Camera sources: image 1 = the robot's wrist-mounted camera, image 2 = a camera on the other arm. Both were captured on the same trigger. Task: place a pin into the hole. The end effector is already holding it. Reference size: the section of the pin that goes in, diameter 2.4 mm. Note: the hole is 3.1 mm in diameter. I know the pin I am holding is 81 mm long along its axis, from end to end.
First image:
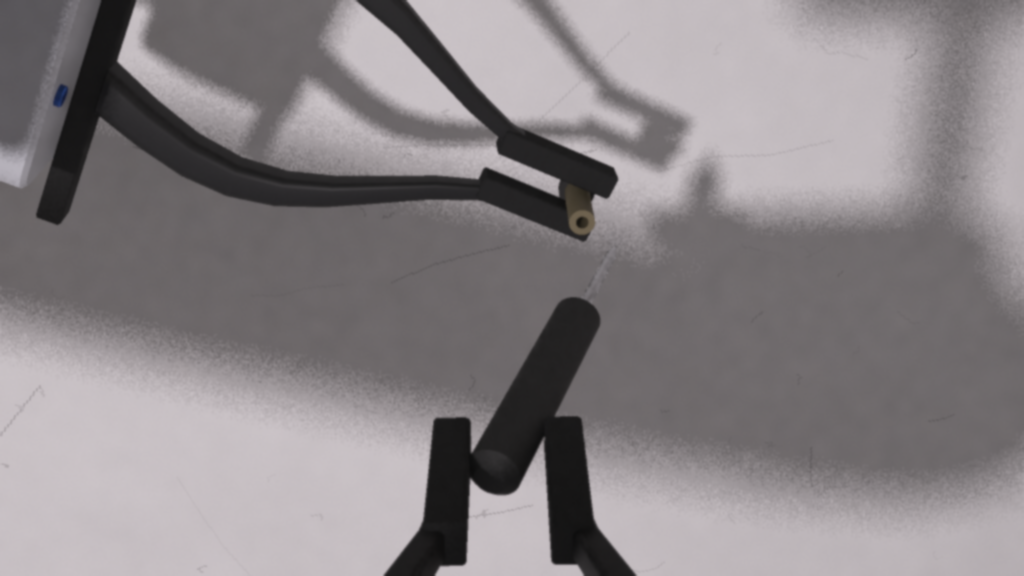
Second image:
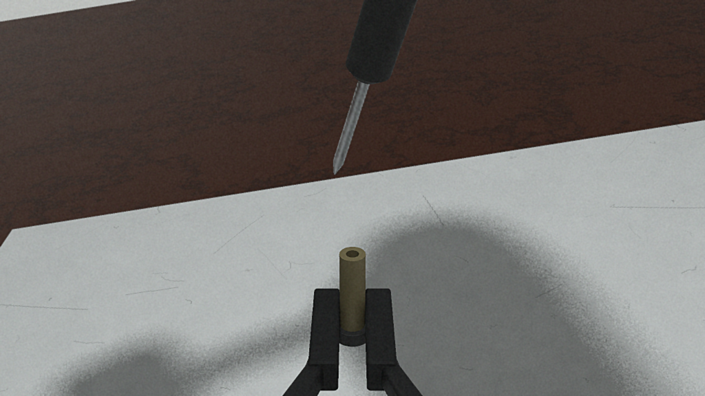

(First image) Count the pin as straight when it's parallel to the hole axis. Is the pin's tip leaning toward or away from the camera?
It's leaning toward the camera.
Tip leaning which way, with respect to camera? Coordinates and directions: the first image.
Toward the camera.
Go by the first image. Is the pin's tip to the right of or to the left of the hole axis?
right
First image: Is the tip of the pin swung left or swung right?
It's swung right.
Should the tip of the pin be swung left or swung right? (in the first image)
It should be swung left.
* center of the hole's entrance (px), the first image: (582, 222)
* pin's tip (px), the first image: (615, 246)
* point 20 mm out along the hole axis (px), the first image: (588, 256)
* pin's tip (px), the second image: (334, 173)
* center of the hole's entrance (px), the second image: (352, 253)
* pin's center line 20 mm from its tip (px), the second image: (356, 105)
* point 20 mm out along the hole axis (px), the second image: (352, 177)
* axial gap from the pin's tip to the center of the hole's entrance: 18.5 mm
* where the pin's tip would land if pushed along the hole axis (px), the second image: (335, 242)
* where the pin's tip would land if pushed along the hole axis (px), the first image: (608, 215)
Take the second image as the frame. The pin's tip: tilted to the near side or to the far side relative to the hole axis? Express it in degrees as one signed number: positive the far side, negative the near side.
15.6
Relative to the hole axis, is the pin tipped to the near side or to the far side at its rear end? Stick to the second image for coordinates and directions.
near side
